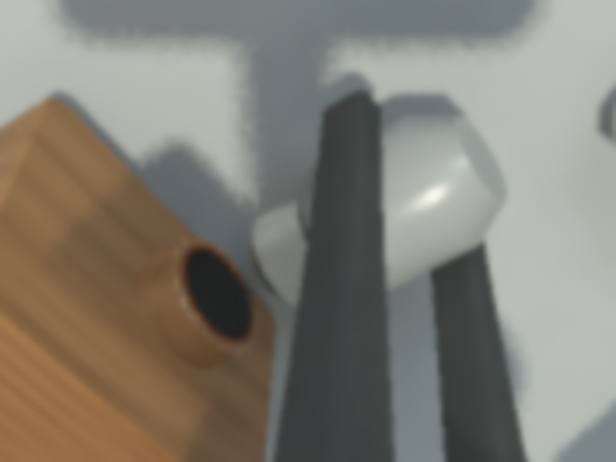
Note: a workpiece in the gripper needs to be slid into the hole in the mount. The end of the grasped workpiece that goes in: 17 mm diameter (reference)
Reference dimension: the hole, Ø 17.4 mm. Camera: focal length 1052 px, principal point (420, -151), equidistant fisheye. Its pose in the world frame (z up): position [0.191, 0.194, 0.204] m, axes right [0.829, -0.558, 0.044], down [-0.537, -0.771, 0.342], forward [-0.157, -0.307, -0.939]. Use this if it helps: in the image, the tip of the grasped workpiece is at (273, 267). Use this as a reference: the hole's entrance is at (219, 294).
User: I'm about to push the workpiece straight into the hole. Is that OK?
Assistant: Yes. It's lined up and straight, so push it straight in.
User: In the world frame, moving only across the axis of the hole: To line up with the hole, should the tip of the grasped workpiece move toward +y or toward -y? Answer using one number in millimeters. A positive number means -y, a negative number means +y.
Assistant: 0.0
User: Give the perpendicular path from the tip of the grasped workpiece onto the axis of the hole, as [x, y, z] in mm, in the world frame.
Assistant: [0.0, 0.0, -0.2]
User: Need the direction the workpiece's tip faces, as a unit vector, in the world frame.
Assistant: [-1.00, 0.01, 0.00]
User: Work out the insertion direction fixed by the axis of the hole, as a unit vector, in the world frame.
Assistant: [-1.00, 0.00, 0.00]
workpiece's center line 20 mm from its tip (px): (372, 217)
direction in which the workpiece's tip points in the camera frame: [-0.83, 0.53, 0.16]
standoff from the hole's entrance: 11.9 mm
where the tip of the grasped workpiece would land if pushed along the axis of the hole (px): (218, 295)
